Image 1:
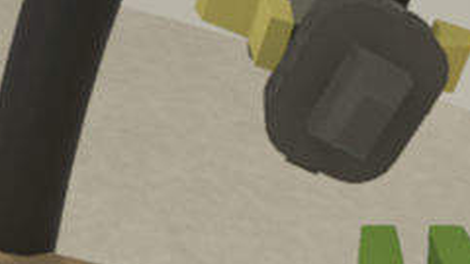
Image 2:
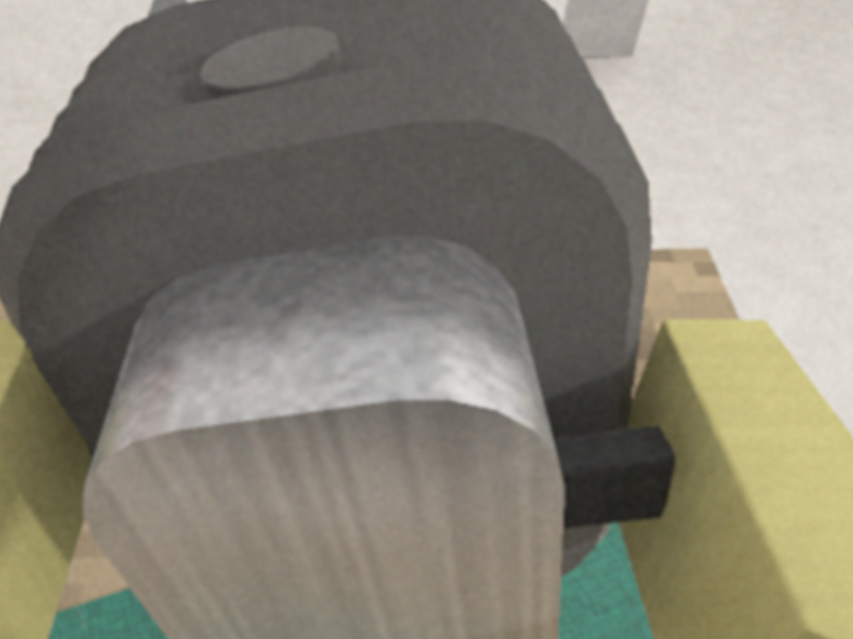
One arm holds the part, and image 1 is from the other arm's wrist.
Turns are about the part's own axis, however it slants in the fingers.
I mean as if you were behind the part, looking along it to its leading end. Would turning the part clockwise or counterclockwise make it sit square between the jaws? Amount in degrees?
clockwise, 11 deg
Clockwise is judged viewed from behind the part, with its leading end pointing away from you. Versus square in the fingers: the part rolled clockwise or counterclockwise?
counterclockwise
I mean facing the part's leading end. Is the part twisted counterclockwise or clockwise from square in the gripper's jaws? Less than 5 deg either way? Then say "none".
clockwise
